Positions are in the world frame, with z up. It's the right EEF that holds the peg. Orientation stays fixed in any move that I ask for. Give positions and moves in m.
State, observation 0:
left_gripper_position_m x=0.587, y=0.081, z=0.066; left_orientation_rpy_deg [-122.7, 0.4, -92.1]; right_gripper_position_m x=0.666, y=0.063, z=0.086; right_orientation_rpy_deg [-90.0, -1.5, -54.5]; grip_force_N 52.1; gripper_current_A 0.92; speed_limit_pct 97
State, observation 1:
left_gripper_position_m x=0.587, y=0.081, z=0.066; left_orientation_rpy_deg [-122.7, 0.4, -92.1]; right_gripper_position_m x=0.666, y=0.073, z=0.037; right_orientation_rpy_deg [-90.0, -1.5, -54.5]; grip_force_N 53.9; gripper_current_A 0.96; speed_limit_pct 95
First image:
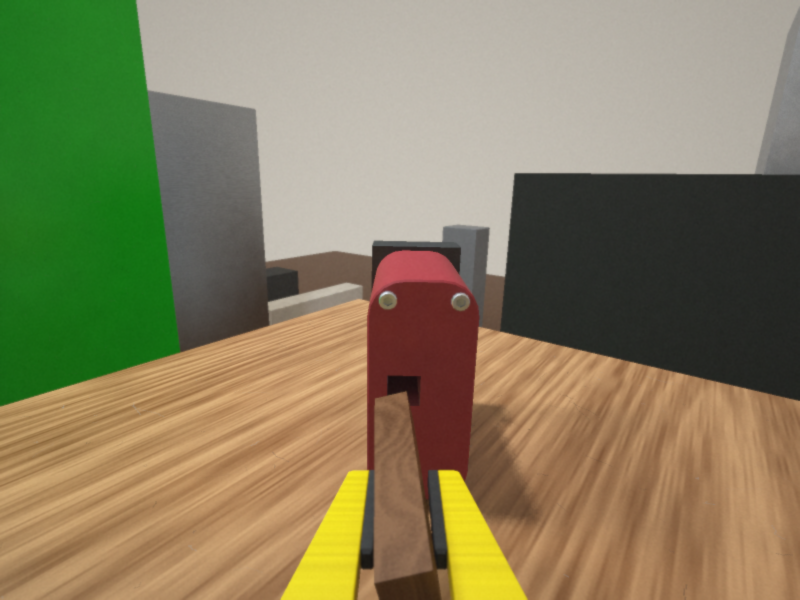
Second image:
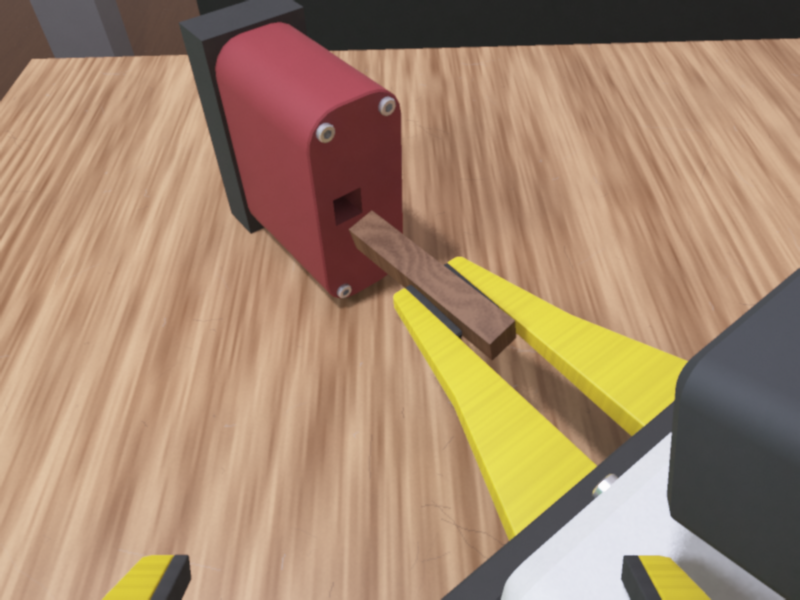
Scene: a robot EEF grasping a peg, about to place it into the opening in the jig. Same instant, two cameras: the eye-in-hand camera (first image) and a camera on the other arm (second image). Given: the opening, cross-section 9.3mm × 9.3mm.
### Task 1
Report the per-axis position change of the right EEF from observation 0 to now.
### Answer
x=0.000, y=0.010, z=-0.049
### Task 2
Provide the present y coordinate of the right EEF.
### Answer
0.073
